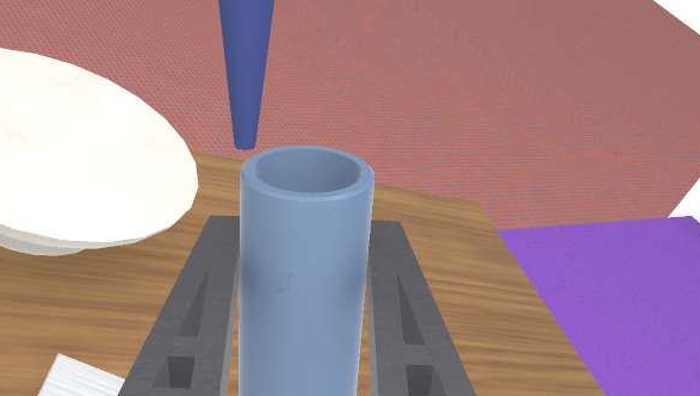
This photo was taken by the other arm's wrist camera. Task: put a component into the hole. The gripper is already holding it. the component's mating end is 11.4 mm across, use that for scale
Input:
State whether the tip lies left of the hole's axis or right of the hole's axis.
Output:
Left

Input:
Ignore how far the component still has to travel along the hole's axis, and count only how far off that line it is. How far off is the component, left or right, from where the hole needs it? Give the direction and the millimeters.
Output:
7 mm left

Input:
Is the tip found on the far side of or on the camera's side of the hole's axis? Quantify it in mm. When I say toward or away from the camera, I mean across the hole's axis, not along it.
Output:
19 mm to the camera's side
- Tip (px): [244, 146]
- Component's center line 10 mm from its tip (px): [245, 54]
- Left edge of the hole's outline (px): [253, 168]
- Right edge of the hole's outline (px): [361, 171]
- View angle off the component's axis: 68°
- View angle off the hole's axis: 66°
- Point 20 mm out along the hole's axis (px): [314, 16]
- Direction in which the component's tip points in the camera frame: [-0.03, 0.87, 0.49]
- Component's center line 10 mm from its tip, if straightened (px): [245, 54]
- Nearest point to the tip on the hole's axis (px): [311, 88]
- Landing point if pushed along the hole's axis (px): [243, 236]
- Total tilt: 0°
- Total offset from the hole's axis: 21 mm
